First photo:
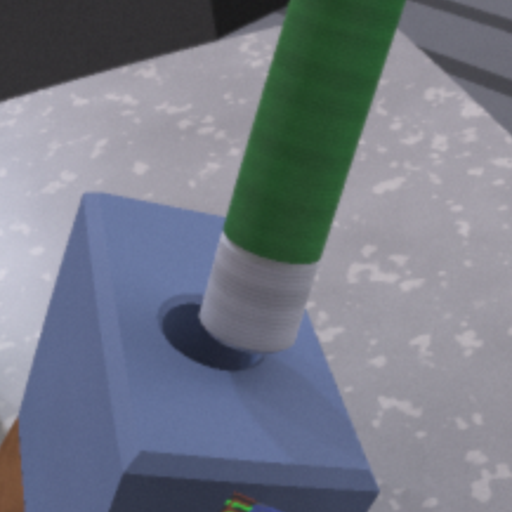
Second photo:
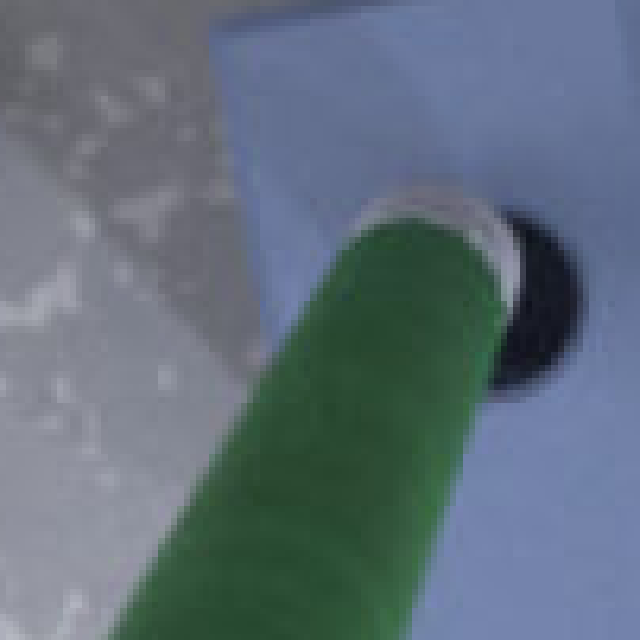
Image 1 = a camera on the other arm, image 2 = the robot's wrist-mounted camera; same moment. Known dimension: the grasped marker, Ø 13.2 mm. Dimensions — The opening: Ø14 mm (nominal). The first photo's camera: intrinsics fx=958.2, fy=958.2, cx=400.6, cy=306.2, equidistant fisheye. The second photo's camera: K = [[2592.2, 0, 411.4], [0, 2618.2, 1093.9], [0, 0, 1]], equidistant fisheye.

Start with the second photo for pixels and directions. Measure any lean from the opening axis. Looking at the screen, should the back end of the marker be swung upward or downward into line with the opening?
upward
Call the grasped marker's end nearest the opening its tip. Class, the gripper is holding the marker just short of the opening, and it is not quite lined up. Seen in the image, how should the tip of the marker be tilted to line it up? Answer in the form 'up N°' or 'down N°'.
down 11°
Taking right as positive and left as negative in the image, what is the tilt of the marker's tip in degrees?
-5°
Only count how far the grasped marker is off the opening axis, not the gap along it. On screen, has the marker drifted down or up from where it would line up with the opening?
Up
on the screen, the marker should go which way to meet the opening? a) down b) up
a
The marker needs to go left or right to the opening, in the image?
Right
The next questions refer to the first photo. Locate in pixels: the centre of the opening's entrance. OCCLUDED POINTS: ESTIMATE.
(213, 330)
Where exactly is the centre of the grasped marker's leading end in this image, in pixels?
(245, 333)
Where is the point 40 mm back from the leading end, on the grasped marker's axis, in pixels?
(334, 43)
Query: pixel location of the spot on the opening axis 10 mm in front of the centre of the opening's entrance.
(237, 273)
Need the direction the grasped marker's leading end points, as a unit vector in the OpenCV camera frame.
[-0.32, 0.88, 0.36]
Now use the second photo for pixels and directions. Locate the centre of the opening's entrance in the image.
(486, 301)
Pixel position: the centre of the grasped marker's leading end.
(433, 263)
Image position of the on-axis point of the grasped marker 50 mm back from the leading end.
(339, 470)
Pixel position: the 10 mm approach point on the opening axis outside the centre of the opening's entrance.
(462, 309)
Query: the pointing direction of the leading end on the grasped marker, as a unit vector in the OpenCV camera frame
[0.12, -0.53, 0.84]
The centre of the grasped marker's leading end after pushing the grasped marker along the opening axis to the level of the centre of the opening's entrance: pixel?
(441, 261)
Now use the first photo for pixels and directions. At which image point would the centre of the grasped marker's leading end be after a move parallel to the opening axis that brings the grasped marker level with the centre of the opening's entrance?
(237, 350)
